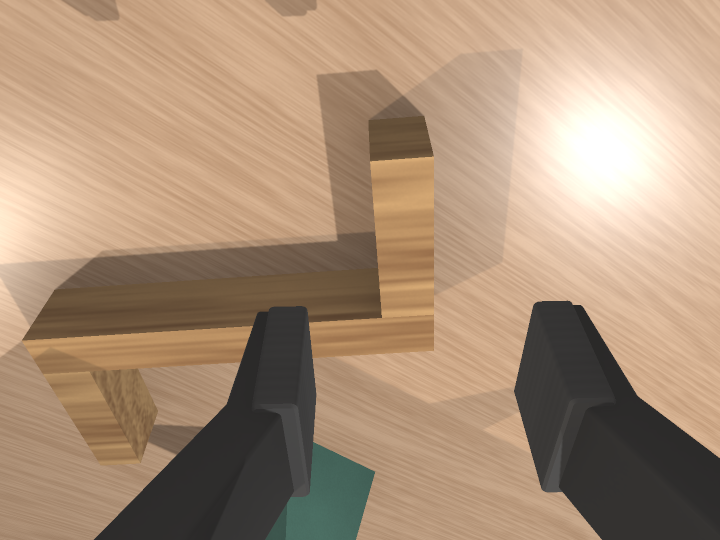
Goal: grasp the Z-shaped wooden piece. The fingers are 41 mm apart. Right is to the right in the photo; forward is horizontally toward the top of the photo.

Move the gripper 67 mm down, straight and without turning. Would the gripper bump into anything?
No
